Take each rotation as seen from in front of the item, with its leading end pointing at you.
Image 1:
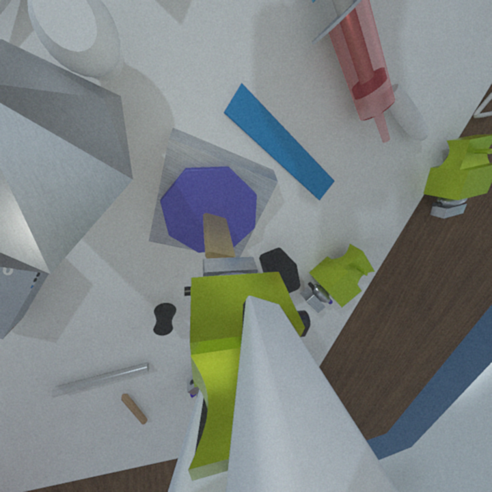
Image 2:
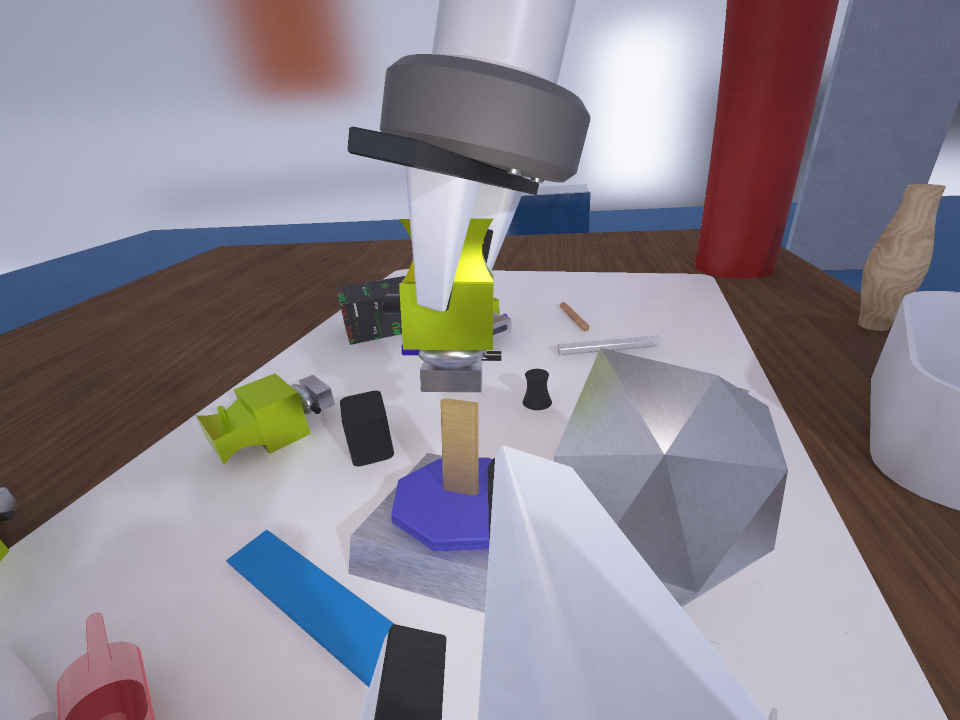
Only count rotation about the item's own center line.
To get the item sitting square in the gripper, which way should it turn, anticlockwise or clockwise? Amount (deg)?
Anticlockwise, 17°
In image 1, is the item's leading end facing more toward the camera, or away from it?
Away
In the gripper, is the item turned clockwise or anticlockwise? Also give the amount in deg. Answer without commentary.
Clockwise, 17°
